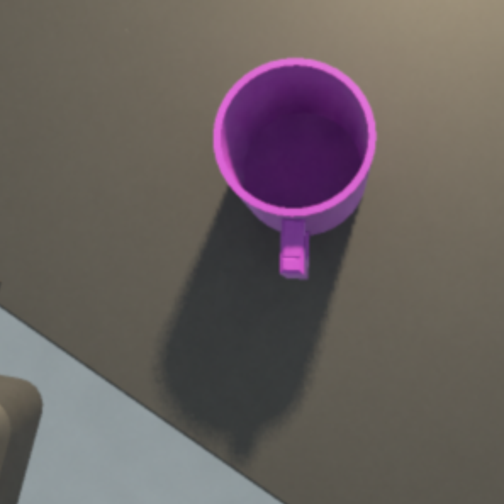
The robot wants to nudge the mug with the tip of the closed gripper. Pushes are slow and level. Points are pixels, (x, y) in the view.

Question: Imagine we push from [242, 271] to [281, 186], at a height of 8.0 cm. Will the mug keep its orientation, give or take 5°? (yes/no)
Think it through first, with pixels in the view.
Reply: In the view, it goes mostly up.
The center of mass is at [299, 168]. Projected to the push's height, it's at [296, 153].
The push's line passes through the center of mass.
Pushing up, through the center of mass, slides it with almost no turn.
Answer: yes
